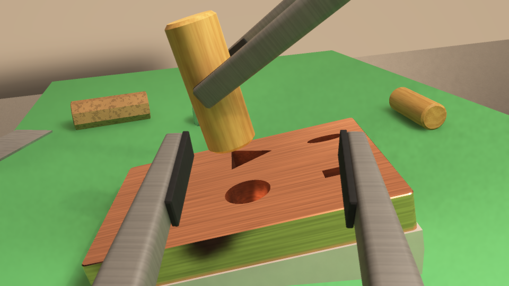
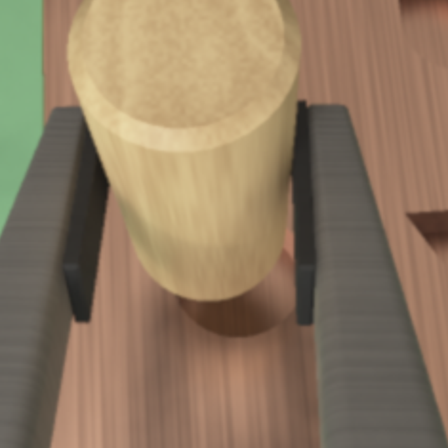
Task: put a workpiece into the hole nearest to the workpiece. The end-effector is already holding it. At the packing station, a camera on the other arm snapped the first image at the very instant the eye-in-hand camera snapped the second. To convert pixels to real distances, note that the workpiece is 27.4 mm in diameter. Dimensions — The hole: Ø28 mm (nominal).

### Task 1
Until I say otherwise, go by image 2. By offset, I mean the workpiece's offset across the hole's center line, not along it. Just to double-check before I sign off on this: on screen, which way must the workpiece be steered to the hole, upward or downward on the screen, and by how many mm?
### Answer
Downward, 0.8 mm
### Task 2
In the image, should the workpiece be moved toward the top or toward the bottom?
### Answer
Bottom
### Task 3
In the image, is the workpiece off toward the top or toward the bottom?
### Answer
Top
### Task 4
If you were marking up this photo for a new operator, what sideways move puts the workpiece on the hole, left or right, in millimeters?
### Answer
Right, 4.3 mm
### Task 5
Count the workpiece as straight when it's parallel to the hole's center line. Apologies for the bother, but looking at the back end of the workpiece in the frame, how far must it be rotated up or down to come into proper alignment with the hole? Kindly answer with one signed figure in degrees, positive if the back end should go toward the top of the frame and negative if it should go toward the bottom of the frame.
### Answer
-4°
